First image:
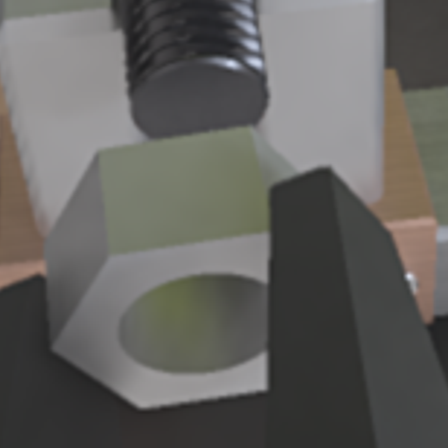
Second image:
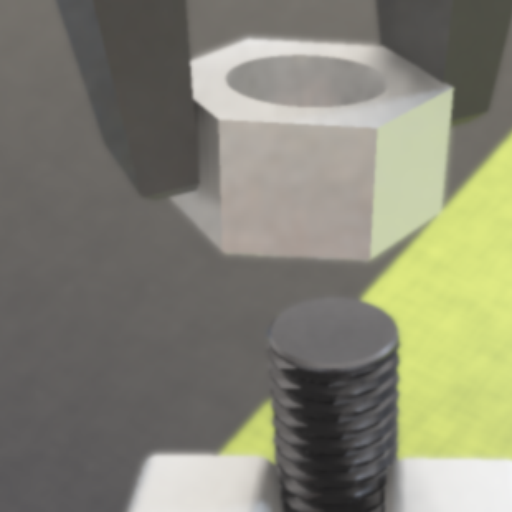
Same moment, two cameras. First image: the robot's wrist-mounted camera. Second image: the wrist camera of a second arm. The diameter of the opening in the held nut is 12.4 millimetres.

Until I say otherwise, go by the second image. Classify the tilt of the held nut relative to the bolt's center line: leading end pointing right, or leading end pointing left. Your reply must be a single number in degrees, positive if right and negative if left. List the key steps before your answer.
Leading end at (305, 208)
10 mm back along its center line: (307, 82)
If it were straight, that would be at (300, 84)
The difference has a component of 7.1 px right
At about 13.17 px/mm, that's 7.1 / 13.17 = 0.5 mm
Its tail end leans asin(0.5 / 10) = 3° that way, so its leading end points left
Answer: -3

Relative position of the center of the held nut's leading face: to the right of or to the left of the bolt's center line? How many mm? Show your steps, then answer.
Leading end at (305, 208), bolt at (333, 329)
Gap along the axis ≈ 11.2 mm
Pushed straight on, it lands at (309, 327)
Its miss has a component of 23.6 px left
Scale that way ≈ 11.44 px/mm
Offset = 23.6 / 11.44 = 2.1 mm
Answer: Left, 2.1 mm
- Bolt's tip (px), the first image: (199, 108)
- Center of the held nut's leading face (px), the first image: (185, 218)
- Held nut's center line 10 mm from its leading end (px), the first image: (202, 323)
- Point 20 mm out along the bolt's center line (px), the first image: (223, 313)
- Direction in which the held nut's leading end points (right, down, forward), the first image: [-0.10, -0.72, 0.68]
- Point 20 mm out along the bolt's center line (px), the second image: (327, 101)
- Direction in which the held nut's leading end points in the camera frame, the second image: [-0.04, 0.78, 0.62]
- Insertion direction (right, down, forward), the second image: [0.01, 0.75, 0.66]
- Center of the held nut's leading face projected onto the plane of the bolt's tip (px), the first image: (174, 109)

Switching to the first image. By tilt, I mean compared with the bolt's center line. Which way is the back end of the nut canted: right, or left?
It's canted right.
